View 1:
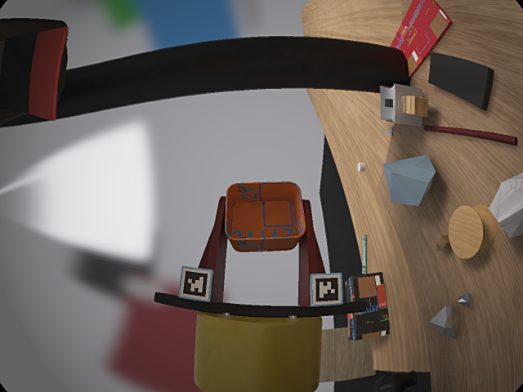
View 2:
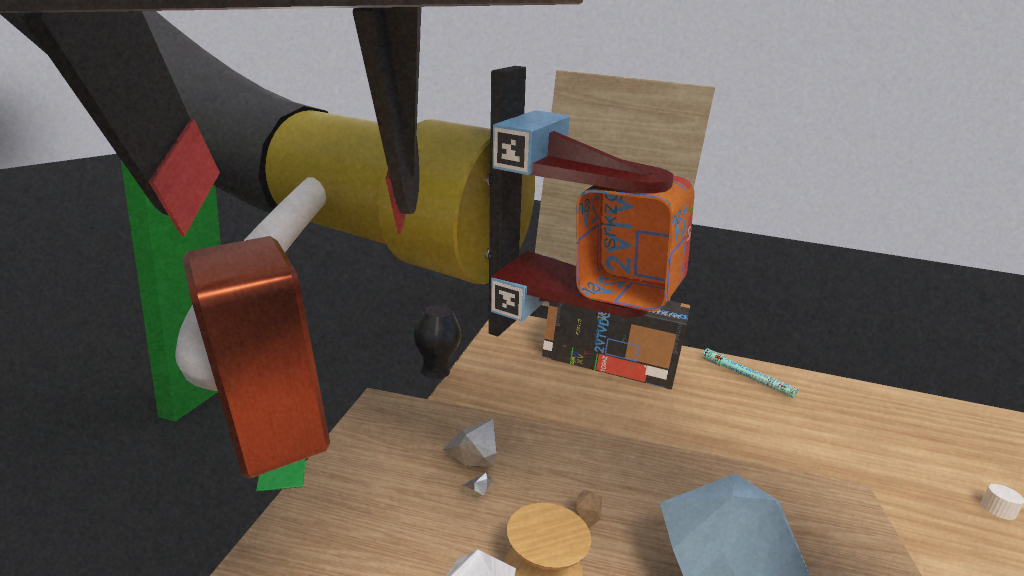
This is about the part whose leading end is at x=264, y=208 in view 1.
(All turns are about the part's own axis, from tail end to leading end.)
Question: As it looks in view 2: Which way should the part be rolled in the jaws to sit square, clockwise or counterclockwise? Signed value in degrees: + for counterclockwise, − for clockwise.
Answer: -5
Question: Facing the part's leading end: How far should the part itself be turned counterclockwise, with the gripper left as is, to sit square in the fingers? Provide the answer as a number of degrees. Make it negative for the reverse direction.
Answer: -5
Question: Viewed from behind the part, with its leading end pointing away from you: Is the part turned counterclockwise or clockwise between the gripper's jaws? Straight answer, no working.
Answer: clockwise
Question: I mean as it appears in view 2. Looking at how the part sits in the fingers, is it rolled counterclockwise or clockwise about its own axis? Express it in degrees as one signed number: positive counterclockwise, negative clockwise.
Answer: 5
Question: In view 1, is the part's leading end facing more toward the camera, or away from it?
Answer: toward
